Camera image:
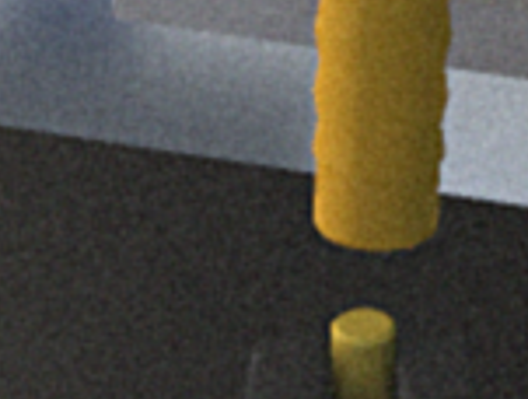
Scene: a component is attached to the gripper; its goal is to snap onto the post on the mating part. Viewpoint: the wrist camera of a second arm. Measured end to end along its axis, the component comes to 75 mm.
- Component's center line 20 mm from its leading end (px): (381, 85)
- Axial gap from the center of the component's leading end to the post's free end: 12 mm

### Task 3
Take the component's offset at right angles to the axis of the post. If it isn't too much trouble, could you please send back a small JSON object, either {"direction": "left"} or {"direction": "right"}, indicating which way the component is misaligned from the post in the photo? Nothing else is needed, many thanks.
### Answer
{"direction": "right"}
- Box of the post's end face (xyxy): [336, 309, 390, 337]
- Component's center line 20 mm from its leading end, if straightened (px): (375, 83)
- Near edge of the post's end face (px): (363, 337)
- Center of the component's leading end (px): (376, 221)
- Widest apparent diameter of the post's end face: 54 px
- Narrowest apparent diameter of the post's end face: 28 px
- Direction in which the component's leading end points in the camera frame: [-0.04, 0.95, 0.31]

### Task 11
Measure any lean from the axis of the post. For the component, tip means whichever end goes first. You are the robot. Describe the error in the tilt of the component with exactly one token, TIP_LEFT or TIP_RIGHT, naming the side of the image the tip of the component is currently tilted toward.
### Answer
TIP_LEFT
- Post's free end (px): (363, 323)

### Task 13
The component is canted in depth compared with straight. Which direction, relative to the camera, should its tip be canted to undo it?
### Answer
Toward the camera

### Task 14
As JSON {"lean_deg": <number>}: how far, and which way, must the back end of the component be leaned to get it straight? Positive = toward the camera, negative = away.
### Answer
{"lean_deg": -3}

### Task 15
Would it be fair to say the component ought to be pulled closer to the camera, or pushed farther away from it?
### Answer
pulled

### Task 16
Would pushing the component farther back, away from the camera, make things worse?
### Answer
Yes
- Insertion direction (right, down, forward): [0.00, 0.96, 0.27]
